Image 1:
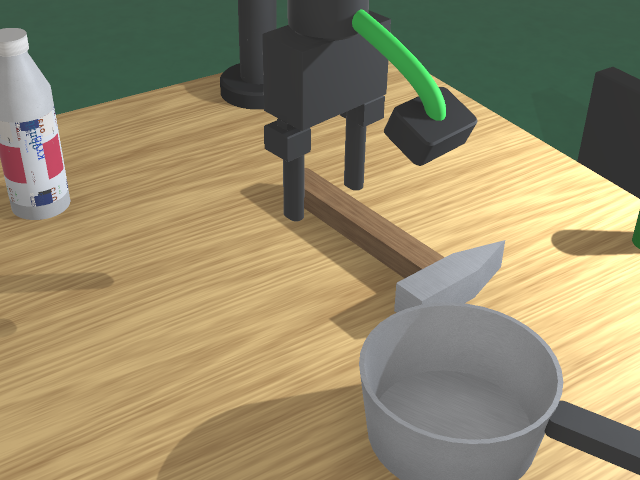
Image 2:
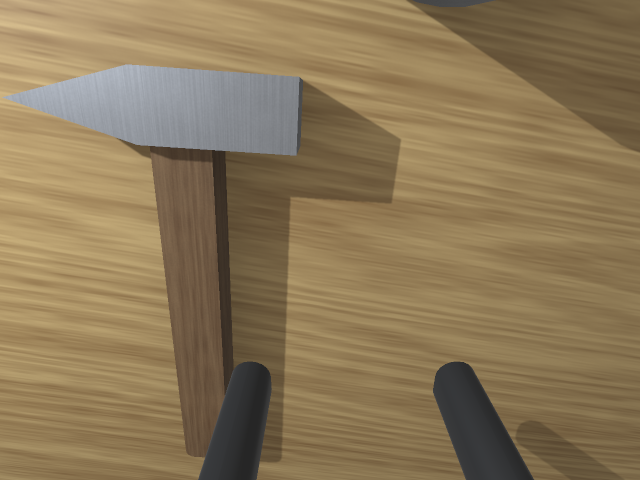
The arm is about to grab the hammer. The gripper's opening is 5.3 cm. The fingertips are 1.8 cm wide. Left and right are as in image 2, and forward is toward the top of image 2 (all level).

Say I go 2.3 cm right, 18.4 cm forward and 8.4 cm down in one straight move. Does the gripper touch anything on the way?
Yes
